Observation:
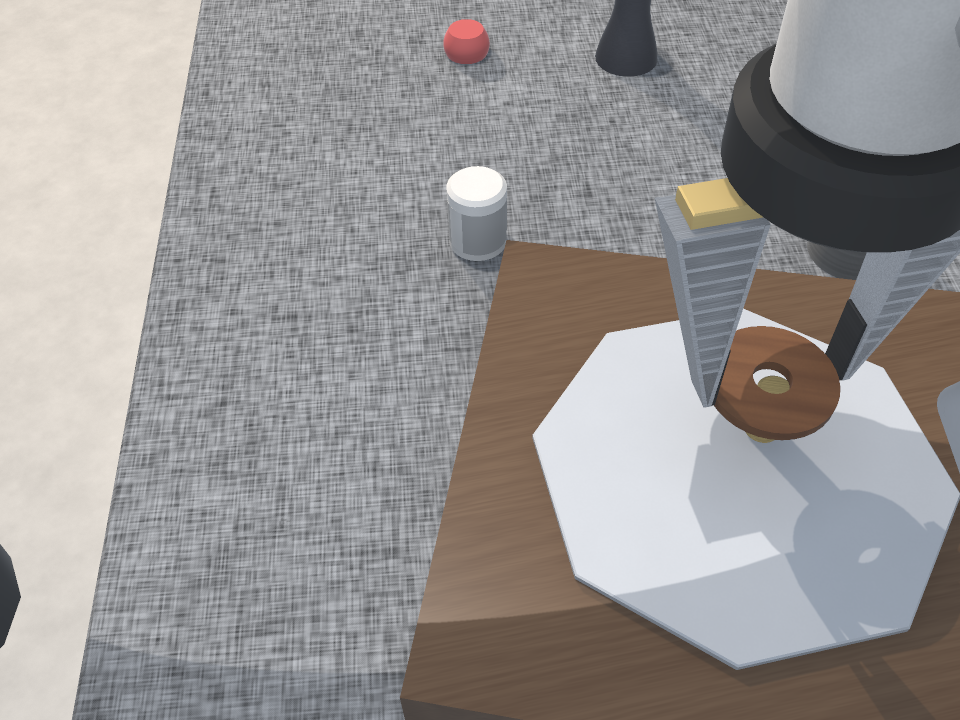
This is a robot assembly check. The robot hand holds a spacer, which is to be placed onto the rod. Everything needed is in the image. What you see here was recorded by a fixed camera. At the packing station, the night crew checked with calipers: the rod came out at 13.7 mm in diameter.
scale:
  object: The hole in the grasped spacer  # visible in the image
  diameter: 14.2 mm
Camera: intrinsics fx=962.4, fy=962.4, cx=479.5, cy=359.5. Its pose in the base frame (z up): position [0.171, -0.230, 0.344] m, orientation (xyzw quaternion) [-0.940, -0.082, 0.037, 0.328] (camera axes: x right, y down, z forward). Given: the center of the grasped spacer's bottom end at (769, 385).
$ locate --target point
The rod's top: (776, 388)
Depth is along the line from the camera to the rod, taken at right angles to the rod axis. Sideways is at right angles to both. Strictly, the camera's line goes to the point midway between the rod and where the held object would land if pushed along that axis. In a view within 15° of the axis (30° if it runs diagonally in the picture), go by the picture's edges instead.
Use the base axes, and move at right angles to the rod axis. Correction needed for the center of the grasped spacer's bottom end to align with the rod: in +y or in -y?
+y
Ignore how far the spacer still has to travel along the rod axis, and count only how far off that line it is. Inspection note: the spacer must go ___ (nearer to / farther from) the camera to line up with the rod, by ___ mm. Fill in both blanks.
Farther from, 2.0 mm
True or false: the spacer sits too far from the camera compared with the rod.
False
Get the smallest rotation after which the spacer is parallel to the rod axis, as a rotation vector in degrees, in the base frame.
[-2, -2, 0]
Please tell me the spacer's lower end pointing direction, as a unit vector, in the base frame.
[-0.03, 0.03, -1.00]
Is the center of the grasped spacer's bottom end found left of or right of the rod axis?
Left
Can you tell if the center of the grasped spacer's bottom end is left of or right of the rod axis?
Left
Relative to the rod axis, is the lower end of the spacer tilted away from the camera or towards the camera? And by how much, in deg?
Away, 1°
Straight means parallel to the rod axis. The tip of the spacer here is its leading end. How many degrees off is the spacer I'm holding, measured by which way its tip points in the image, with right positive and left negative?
-2°
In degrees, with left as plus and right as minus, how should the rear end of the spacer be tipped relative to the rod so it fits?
+2°
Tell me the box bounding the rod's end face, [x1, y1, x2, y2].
[761, 376, 791, 400]
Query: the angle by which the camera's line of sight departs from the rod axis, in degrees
40°
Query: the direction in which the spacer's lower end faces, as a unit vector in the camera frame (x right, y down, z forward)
[-0.01, 0.60, 0.80]
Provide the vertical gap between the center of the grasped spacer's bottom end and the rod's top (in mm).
2.9 mm
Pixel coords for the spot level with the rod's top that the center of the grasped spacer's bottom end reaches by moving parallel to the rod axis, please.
(768, 389)
